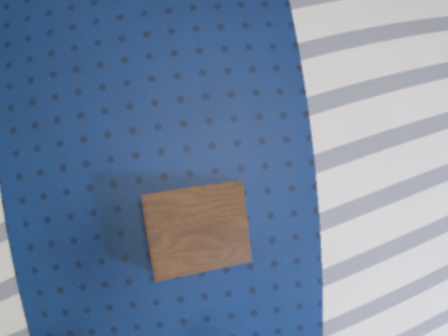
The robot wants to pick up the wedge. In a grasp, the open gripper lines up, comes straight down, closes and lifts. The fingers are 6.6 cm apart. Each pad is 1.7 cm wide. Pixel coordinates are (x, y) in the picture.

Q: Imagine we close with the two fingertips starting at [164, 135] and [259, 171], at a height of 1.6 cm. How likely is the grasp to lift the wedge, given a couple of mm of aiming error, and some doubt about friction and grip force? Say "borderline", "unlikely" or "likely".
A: unlikely
